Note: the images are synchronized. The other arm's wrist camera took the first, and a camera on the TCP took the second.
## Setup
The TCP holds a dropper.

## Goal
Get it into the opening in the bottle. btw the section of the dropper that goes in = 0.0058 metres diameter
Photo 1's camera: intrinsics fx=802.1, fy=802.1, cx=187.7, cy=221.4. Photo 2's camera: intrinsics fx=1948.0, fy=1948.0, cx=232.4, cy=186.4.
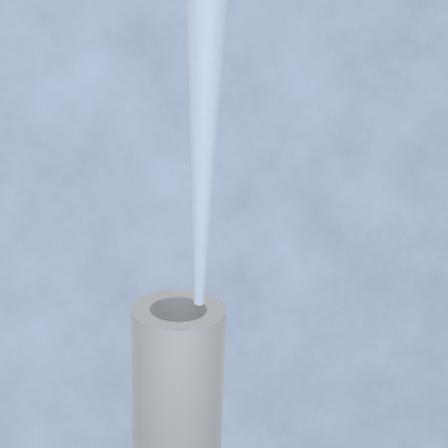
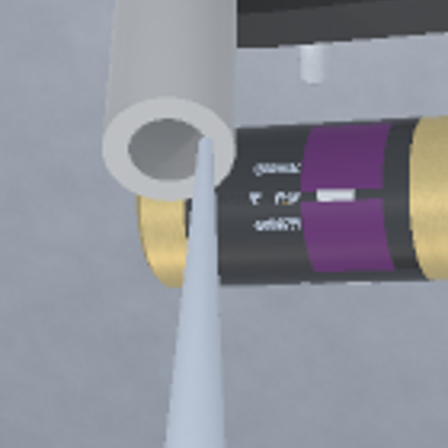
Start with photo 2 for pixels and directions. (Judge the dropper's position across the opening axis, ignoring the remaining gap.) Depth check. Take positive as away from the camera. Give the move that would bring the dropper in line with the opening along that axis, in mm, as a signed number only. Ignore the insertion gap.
+3.0

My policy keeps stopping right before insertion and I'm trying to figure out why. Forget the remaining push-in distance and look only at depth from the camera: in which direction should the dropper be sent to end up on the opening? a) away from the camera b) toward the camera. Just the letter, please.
a

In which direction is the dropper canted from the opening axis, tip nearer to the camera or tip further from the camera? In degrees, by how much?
Further, 0.1°
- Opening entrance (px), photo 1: (178, 309)
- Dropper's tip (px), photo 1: (198, 303)
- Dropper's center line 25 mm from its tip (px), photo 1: (204, 74)
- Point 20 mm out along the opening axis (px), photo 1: (180, 139)
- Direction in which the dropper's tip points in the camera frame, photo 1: [-0.02, 0.95, 0.32]
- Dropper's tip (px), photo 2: (206, 142)
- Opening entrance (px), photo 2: (168, 150)
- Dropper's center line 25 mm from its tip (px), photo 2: (198, 363)
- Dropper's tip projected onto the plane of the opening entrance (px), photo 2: (206, 123)
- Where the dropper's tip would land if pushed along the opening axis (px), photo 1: (198, 323)
